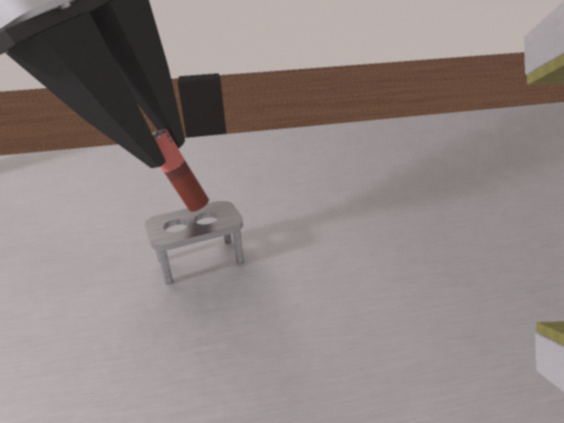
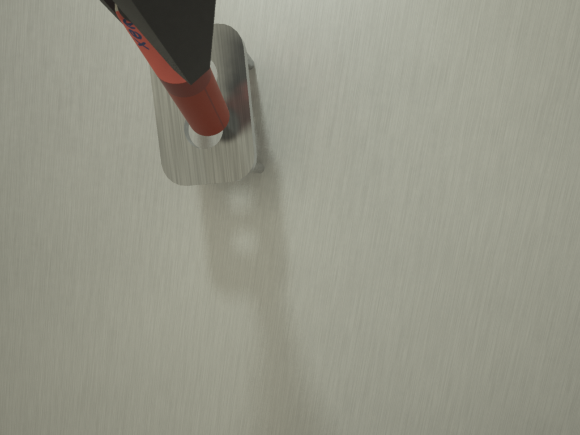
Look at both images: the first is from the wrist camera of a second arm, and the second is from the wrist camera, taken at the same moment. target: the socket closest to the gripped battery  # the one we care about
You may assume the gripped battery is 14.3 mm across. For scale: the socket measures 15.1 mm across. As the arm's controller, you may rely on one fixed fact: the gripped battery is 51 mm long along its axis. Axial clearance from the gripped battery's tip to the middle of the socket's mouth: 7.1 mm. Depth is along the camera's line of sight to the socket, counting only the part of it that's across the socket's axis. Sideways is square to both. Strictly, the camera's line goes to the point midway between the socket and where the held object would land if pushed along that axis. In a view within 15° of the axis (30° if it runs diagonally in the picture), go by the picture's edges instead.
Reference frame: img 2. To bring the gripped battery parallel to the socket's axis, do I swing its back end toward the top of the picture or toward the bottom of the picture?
Down

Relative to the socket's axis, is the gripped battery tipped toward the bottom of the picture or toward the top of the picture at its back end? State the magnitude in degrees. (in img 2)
21° up

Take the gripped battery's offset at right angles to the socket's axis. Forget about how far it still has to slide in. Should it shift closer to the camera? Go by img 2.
No

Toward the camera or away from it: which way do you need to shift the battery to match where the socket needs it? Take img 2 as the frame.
Away

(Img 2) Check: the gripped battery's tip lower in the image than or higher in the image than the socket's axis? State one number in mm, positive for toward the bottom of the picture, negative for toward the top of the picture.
-4.3

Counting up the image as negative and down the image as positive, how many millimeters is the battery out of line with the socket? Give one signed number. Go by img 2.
-4.3 mm
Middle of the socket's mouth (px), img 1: (206, 217)
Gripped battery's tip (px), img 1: (199, 204)
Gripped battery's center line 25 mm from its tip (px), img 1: (178, 172)
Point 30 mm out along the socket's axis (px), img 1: (199, 173)
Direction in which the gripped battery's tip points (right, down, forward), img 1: [0.39, 0.77, 0.51]
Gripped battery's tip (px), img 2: (209, 118)
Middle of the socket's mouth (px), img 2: (203, 128)
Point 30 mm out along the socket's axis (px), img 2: (165, 114)
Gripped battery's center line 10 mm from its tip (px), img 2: (200, 101)
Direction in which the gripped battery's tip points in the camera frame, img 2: [0.06, 0.26, 0.97]
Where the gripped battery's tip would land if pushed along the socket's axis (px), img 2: (216, 121)
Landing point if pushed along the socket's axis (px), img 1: (200, 214)
